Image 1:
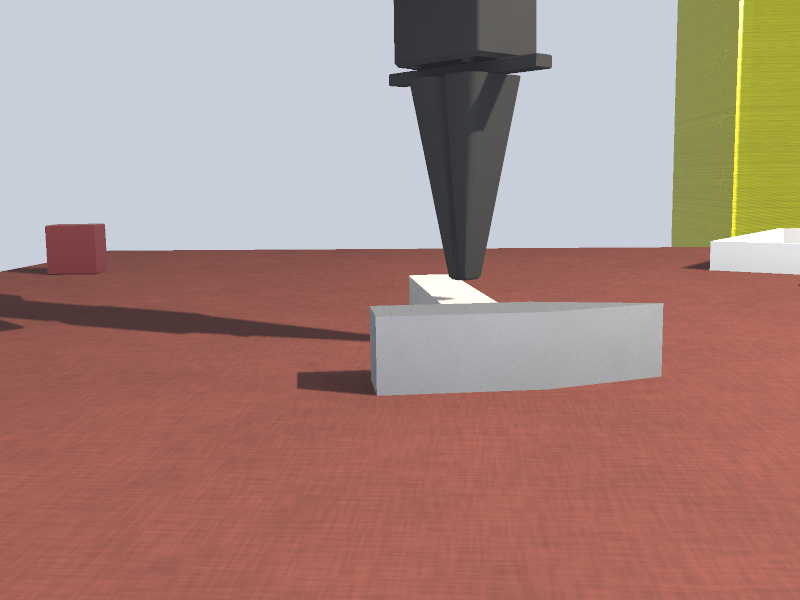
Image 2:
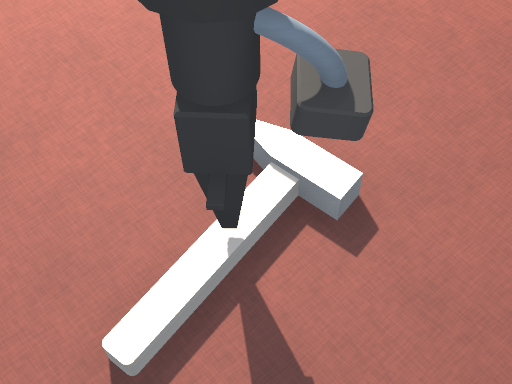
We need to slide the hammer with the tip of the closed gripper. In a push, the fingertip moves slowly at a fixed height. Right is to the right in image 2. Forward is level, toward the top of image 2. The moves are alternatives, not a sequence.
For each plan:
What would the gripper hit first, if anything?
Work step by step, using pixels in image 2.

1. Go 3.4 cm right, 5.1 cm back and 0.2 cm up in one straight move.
Path of the gripper's tip: [229, 222] to [277, 284]
Height above the table: 3.3 cm to 3.5 cm
Nothing is in the way.
Answer: Nothing

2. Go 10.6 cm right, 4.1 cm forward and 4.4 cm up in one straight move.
Path of the gripper's tip: [229, 222] to [377, 139]
Height above the table: 3.3 cm to 7.7 cm
Nothing is in the way.
Answer: Nothing
